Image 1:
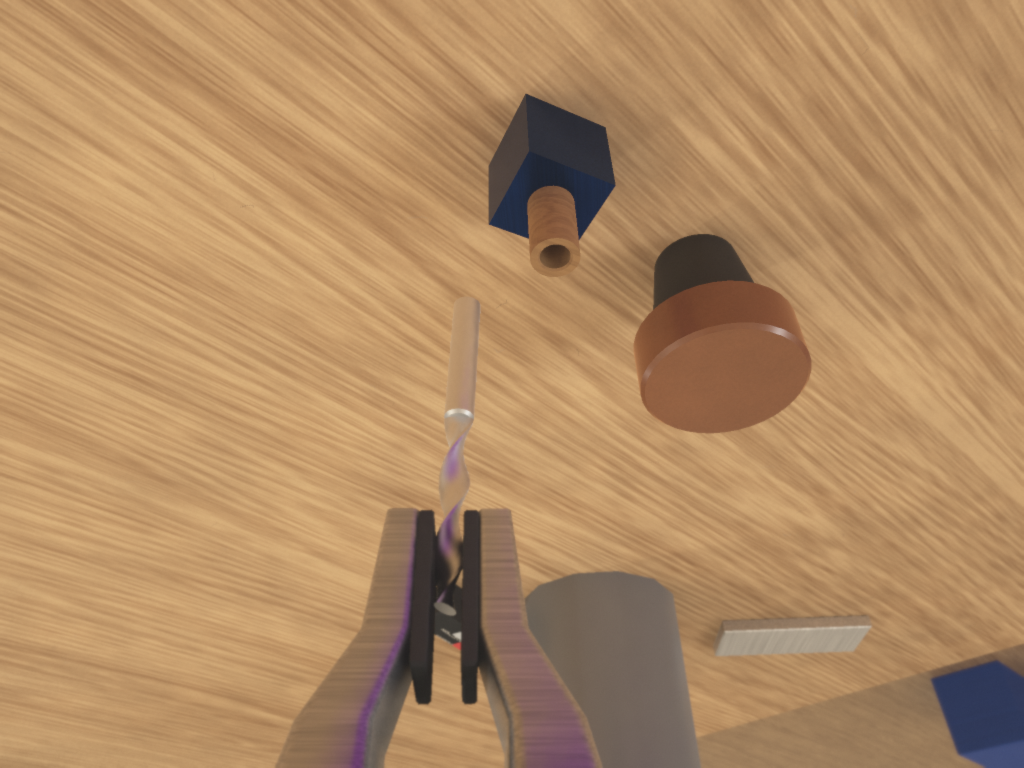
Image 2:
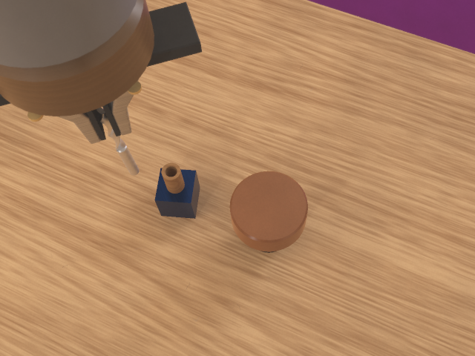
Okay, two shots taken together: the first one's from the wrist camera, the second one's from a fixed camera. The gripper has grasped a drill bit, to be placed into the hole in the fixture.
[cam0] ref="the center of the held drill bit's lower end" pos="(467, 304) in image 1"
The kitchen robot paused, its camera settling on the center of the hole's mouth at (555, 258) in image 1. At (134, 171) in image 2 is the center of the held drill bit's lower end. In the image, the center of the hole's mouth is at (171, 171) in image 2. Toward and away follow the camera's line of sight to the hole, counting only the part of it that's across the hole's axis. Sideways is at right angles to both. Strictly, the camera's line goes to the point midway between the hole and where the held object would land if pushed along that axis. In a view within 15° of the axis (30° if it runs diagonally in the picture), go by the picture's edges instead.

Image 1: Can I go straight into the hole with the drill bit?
Not yet. Swing the drill bit's rear end 2.1 deg right, pivoting on its leading end. Shift the drill bit 17.4 mm right. Then slide it straight in.
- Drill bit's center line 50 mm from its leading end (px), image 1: (450, 542)
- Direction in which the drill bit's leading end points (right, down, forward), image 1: [0.02, -0.78, 0.62]
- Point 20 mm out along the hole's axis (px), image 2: (165, 153)
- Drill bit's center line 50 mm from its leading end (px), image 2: (107, 122)
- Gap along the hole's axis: 12.5 mm
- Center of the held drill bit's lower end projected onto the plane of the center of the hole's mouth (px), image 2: (139, 182)
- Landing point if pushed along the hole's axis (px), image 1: (468, 260)
